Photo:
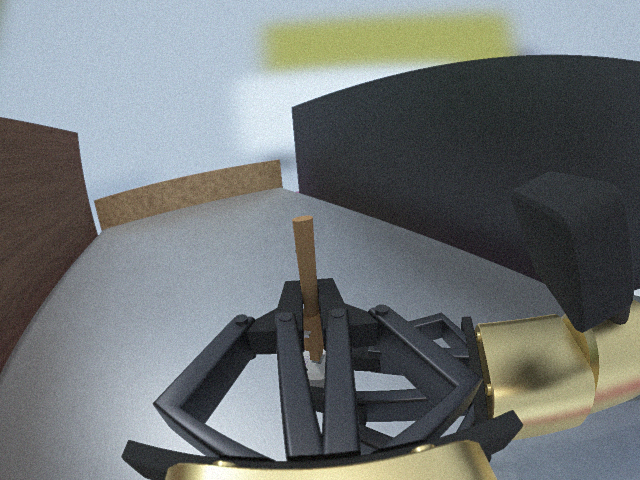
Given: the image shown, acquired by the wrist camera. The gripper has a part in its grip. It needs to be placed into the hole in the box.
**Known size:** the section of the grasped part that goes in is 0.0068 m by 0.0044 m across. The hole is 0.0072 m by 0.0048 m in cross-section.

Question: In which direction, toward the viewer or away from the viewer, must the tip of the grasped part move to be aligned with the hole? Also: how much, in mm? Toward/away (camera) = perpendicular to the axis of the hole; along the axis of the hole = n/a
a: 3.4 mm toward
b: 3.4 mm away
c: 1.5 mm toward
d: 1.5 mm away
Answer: d

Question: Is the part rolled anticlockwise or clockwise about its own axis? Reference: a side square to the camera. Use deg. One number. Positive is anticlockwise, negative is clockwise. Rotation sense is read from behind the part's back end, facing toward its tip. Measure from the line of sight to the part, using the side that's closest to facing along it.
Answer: -22

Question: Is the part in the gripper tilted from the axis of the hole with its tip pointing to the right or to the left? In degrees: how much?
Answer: 1° right

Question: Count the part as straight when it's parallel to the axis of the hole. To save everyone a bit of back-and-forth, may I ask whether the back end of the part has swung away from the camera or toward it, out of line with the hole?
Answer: Away

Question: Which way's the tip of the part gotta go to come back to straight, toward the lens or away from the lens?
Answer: Away

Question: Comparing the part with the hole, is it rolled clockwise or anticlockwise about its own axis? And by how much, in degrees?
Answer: 3° anticlockwise
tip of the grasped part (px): (316, 356)
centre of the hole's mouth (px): (318, 358)
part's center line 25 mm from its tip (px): (312, 314)
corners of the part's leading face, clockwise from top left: (314, 351), (323, 352), (319, 361), (310, 360)
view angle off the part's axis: 48°
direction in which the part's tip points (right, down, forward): [0.08, 0.96, 0.28]
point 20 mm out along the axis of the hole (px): (315, 327)
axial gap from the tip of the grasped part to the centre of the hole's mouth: 2.9 mm
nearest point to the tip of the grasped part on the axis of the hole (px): (318, 354)
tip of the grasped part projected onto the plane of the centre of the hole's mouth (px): (317, 360)
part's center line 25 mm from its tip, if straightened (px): (313, 315)
